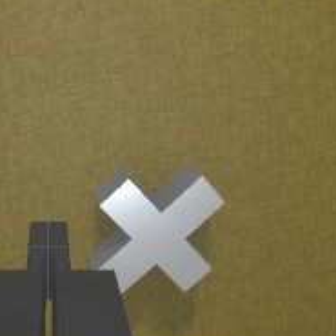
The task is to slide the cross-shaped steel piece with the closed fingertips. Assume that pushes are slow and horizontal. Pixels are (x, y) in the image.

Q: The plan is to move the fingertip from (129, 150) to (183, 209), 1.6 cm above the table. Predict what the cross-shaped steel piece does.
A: It slides, and turns clockwise by about 25° (seen from above).
